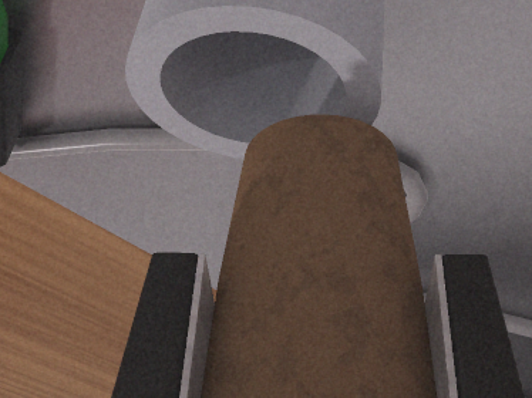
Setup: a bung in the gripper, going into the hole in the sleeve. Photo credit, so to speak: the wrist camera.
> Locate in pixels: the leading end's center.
(321, 161)

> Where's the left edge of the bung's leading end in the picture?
(244, 156)

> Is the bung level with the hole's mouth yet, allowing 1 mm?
no

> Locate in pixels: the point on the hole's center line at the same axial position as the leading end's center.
(247, 126)

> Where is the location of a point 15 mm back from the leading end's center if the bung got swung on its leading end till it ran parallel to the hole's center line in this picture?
(310, 272)

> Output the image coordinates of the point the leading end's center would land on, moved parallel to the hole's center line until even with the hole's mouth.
(324, 128)

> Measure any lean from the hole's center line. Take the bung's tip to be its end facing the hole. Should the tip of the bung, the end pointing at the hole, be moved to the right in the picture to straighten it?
Yes

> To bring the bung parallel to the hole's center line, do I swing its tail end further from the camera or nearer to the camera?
further

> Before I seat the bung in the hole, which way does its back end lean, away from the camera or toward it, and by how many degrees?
Toward the camera, by 3.5 degrees.

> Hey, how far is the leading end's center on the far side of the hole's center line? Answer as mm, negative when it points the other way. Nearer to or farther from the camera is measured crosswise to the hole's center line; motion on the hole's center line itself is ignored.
6.1

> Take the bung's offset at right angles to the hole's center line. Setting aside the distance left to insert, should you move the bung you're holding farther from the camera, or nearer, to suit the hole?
Nearer
